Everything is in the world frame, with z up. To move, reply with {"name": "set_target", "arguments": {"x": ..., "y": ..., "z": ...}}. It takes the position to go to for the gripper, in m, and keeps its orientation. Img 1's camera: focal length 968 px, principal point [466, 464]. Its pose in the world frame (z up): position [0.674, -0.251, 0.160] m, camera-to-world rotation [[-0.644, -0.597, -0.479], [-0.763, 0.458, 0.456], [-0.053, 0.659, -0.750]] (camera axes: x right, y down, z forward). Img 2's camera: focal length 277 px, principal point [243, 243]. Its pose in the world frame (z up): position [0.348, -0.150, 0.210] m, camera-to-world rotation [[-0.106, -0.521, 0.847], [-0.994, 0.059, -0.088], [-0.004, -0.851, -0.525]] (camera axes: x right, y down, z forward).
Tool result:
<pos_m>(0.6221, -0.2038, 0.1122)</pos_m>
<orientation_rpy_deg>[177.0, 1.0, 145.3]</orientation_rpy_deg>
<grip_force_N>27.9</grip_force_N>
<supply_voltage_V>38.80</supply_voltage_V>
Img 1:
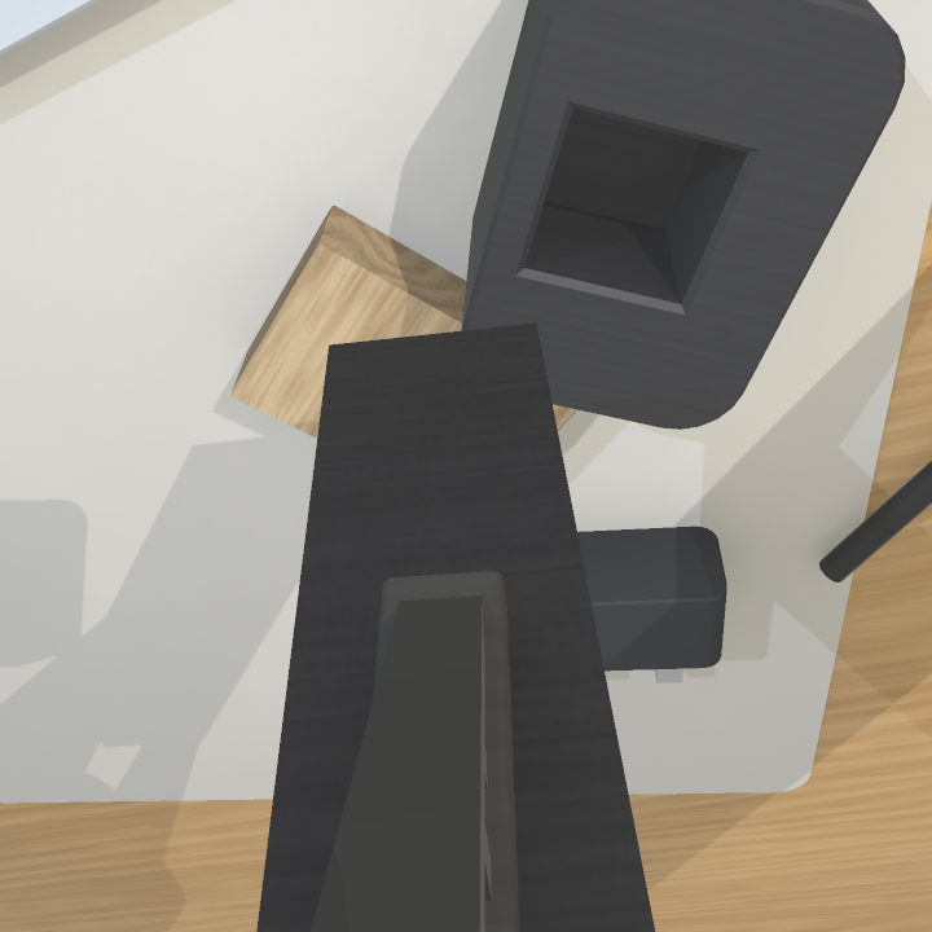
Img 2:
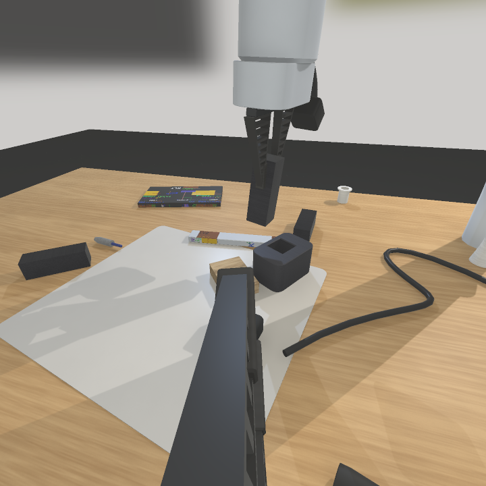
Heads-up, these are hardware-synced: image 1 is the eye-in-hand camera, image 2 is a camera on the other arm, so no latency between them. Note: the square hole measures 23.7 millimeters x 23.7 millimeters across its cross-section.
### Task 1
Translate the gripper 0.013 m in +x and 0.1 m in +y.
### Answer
{"name": "set_target", "arguments": {"x": 0.6351, "y": -0.1038, "z": 0.1122}}
